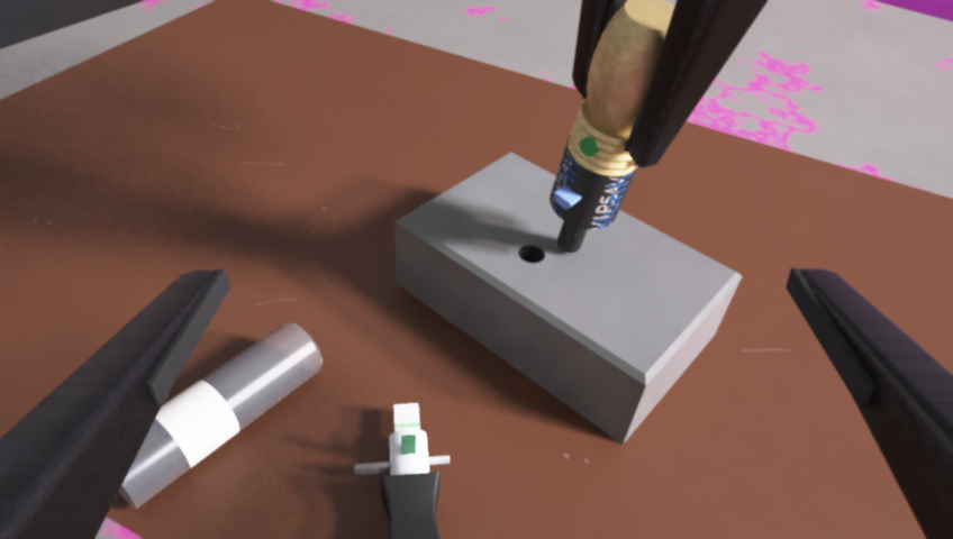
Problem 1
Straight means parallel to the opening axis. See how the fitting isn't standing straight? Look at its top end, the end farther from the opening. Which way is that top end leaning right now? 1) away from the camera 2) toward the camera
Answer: 2
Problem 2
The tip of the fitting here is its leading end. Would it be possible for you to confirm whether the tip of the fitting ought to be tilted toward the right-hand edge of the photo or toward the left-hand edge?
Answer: It ought to be tilted toward the right-hand edge.
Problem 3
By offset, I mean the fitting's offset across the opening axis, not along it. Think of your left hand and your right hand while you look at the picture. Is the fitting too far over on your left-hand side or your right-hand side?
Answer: It's too far over on the right-hand side.
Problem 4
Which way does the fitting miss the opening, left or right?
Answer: right
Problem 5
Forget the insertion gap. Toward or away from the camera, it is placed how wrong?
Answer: Too far away from the camera
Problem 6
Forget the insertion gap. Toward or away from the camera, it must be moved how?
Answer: Toward the camera
